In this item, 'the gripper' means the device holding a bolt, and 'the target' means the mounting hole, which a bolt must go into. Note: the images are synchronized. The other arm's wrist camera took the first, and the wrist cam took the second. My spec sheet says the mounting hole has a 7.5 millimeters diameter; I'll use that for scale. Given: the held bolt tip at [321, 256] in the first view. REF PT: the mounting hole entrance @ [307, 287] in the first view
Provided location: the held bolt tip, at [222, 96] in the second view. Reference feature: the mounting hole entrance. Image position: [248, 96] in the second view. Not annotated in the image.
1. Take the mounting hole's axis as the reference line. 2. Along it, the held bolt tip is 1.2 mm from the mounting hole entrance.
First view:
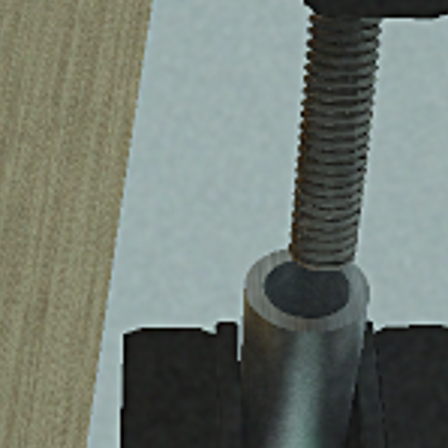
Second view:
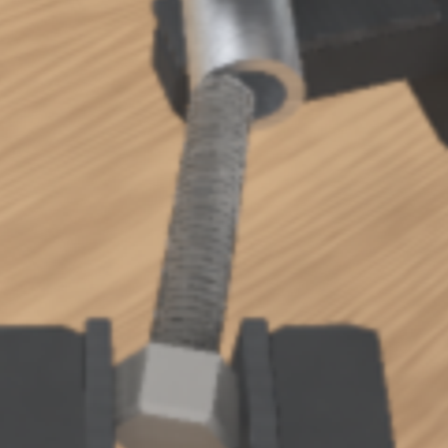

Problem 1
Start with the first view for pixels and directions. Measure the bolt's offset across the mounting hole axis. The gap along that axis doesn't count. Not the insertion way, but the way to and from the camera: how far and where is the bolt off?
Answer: 2.9 mm too far from the camera
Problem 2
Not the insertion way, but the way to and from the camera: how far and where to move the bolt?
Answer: 2.9 mm closer to the camera
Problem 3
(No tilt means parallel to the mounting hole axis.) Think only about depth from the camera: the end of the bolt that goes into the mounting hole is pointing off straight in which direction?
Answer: Toward the camera
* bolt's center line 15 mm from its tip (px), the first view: [338, 93]
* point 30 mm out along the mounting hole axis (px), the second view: [281, 379]
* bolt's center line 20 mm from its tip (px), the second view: [196, 271]
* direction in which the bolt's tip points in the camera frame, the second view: [0.22, -0.76, 0.61]
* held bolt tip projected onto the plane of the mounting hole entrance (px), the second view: [221, 86]
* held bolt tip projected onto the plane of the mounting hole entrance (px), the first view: [320, 266]
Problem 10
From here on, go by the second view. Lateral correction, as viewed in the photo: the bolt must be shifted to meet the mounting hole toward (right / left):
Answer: Right
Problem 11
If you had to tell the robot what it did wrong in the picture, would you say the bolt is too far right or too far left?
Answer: I'd say it's too far left.
